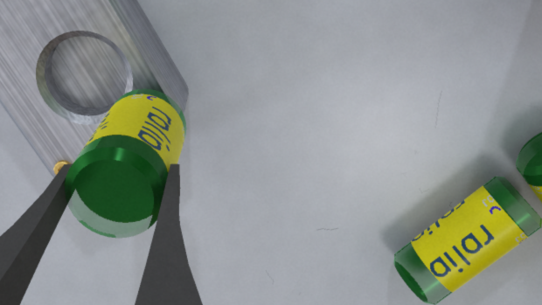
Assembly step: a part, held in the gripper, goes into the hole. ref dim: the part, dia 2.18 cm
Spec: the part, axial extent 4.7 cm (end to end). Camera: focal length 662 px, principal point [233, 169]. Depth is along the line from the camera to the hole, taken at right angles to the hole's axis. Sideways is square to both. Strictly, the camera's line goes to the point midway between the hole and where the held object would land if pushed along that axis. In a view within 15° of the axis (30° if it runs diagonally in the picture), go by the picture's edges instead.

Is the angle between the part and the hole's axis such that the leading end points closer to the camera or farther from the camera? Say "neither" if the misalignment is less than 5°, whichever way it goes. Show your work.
If it were straight, the part would be seen about 21° from end-on
It's seen about 22° from end-on
Its tail end leans 22 - 21 = 1° farther from the camera, so its leading end points closer to the camera
=> neither
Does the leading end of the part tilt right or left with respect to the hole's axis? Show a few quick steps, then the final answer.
Leading end at [148, 124]
30 mm back along its center line: [127, 167]
If it were straight, that would be at [133, 166]
The difference has a component of 4.8 px left
At about 4.26 px/mm, that's 4.8 / 4.26 = 1.1 mm
Its tail end leans asin(1.1 / 30) = 2° that way, so its leading end points right
=> Right
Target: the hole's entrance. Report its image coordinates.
[84, 79]
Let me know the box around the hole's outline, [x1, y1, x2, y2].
[42, 38, 125, 117]
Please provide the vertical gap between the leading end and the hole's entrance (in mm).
8.0
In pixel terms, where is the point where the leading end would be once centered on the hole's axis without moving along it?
[78, 86]
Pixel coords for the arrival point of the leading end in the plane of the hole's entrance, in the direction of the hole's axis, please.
[151, 115]
